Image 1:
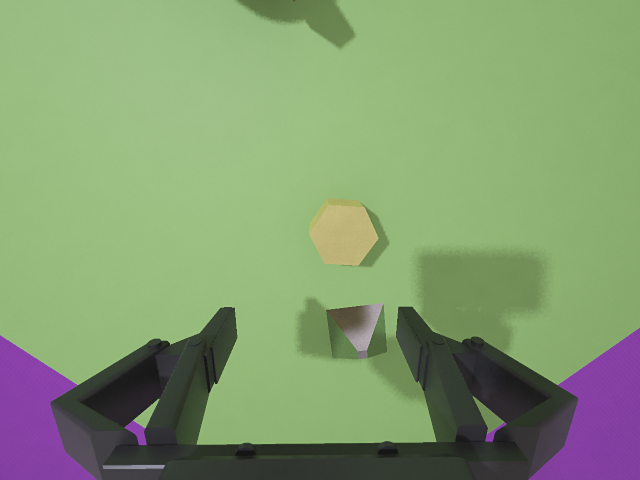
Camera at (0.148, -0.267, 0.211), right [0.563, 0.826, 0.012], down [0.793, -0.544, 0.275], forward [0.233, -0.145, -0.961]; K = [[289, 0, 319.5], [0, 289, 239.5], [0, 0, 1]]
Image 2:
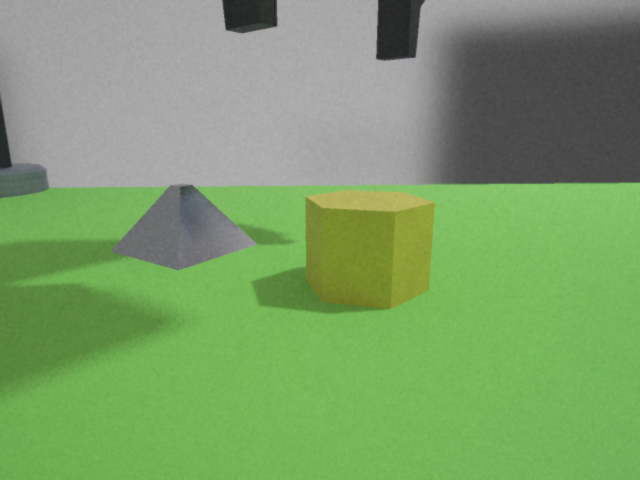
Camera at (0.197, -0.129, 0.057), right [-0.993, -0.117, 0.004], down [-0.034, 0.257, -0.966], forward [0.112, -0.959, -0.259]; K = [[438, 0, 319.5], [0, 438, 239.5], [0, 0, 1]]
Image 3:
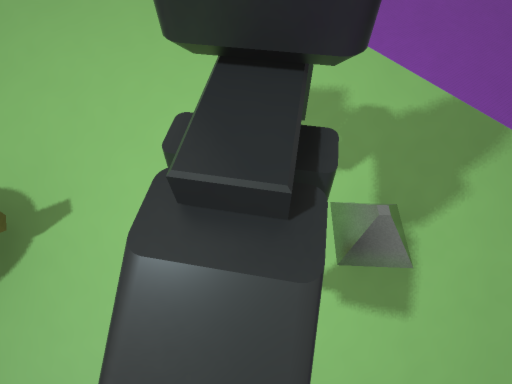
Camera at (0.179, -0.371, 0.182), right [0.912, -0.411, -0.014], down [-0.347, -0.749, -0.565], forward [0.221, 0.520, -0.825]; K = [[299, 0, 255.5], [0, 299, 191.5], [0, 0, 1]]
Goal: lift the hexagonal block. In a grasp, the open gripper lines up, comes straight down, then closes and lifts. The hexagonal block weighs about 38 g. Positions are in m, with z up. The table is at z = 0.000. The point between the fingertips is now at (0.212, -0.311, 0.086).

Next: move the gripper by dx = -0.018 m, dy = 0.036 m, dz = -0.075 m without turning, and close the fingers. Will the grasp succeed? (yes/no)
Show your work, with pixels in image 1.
Open fingertips: (288, 220) and (399, 220)
Their height above the table: 0.011 m
Way in: clear.
The fingers overlap it by 0.021 m from their tips.
Width at the pads: 0.045 m
Once gripped, the pads press on it head-on.
Weight: about 38 g
Center of mass: (341, 230), 0.006 m horizontally from the middle of where it's gripped
The pads can hold that.
Answer: yes

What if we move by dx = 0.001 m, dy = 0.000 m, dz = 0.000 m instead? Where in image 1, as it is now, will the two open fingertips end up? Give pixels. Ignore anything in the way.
(238, 324) and (398, 323)

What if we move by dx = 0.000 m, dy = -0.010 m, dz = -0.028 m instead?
(236, 304) and (369, 303)

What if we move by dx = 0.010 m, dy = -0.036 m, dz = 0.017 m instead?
(178, 399) and (349, 397)

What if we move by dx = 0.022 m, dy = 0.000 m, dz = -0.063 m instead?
(279, 296) and (388, 296)

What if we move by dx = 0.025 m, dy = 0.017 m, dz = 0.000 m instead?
(293, 342) and (450, 341)

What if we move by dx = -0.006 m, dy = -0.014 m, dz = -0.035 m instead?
(227, 295) and (356, 295)

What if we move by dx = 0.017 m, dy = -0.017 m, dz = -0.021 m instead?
(241, 337) and (376, 336)

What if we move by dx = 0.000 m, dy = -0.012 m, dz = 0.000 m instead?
(217, 335) and (375, 334)
